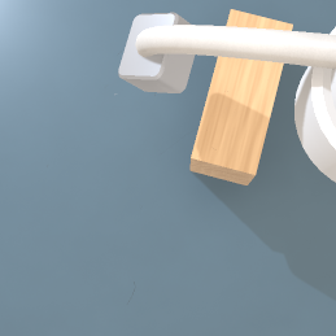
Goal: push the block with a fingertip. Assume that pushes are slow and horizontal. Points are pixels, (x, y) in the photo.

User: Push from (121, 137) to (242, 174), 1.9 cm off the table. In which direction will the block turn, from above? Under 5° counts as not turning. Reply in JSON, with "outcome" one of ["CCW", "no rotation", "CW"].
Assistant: {"outcome": "CCW"}

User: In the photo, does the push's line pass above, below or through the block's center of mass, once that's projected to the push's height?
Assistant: Below it

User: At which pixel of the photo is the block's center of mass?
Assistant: (239, 100)

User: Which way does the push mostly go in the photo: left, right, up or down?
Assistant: right
